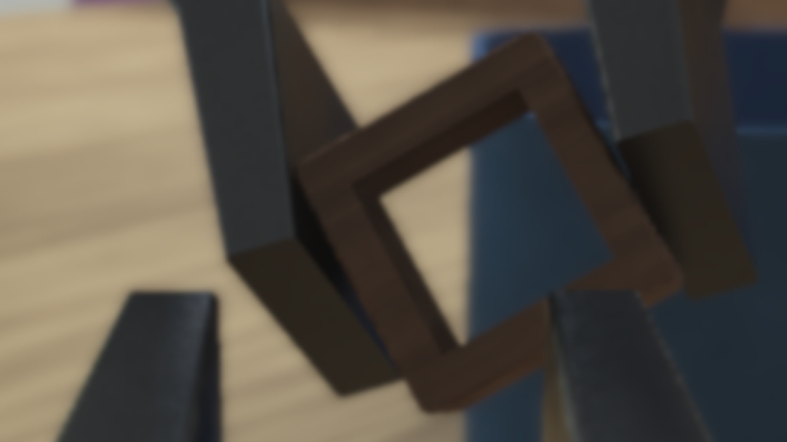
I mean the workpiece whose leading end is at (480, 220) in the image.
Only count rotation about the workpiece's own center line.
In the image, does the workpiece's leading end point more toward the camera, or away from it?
Toward
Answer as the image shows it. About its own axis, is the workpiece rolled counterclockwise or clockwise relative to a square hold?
Counterclockwise
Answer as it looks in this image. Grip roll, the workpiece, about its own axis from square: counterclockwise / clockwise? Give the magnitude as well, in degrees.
Counterclockwise, 14°
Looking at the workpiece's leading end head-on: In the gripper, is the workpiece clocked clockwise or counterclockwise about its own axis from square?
Counterclockwise
